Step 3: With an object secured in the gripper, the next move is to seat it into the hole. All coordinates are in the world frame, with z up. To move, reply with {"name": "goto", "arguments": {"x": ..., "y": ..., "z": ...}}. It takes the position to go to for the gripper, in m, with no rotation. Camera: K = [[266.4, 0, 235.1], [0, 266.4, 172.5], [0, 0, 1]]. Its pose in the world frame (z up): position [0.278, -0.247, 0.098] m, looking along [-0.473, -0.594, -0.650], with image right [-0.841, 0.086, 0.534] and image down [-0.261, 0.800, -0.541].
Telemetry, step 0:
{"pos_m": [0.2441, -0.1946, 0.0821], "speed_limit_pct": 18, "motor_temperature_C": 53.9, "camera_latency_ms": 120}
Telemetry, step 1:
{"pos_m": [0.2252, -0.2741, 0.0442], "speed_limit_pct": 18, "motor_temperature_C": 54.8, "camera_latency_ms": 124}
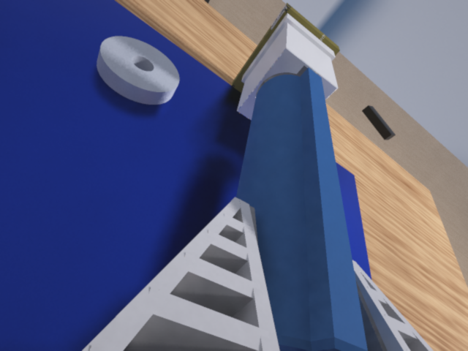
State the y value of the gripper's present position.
-0.2741 m
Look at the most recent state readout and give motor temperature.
54.8 C
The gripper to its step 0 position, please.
{"name": "goto", "arguments": {"x": 0.2441, "y": -0.1946, "z": 0.0821}}
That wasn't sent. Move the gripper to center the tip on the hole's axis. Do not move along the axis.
{"name": "goto", "arguments": {"x": 0.2219, "y": -0.2731, "z": 0.0385}}
